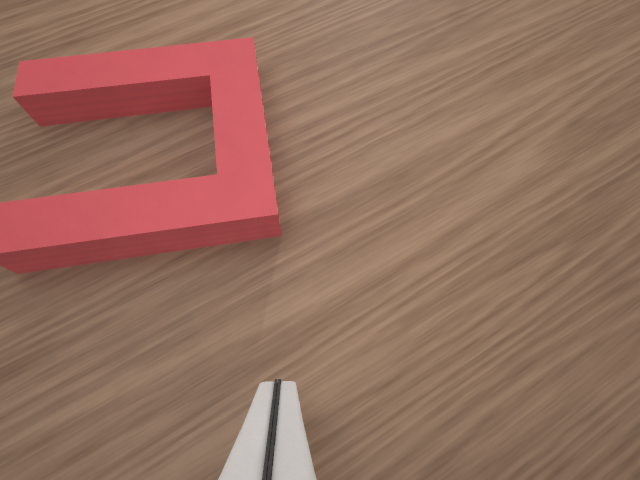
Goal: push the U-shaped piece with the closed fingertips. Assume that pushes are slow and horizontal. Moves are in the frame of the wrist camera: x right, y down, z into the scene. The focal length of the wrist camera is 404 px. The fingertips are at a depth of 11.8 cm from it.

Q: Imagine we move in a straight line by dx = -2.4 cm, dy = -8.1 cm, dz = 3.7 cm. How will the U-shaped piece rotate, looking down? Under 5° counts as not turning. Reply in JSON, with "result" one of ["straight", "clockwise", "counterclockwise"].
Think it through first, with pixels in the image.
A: The push goes from (278, 392) to (226, 144).
In the image, it goes mostly up.
The center of mass is at (165, 142). Projected to the push's height, it's at (163, 138).
The push's line passes right of the center of mass.
Pushing up, right of the center of mass, turns it counterclockwise.
Answer: {"result": "counterclockwise"}

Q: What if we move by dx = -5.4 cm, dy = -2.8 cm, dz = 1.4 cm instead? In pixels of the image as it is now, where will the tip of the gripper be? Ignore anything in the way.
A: (117, 289)
